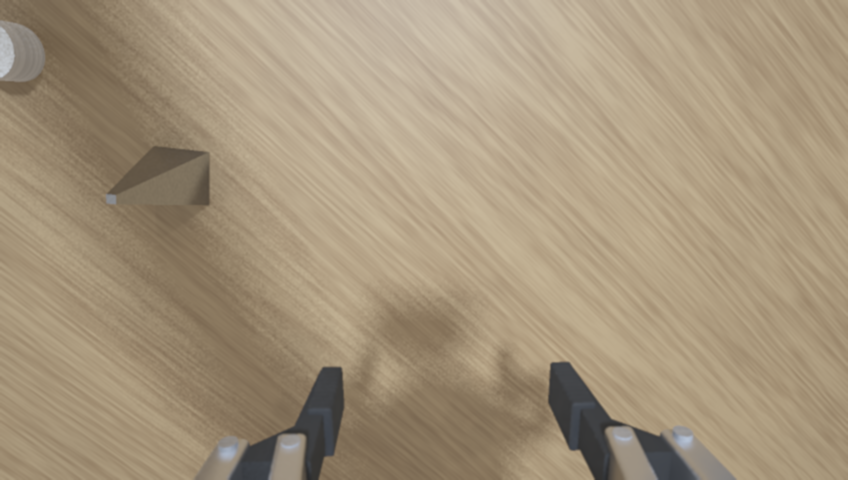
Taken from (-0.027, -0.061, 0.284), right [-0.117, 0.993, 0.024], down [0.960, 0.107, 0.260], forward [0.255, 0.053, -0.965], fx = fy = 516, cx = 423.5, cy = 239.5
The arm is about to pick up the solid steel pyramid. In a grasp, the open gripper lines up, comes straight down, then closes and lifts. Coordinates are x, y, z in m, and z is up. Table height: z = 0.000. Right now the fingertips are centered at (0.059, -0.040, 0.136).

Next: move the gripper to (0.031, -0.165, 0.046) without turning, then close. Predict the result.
It's held firmly, and lifts cleanly.

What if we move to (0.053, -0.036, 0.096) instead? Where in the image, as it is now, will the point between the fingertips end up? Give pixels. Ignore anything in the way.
(452, 317)

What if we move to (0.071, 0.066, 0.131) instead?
(741, 435)

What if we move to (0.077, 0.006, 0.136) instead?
(575, 444)

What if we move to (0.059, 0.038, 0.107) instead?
(643, 363)

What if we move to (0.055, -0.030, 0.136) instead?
(479, 375)

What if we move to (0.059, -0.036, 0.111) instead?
(452, 349)

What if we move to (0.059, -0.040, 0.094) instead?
(440, 328)
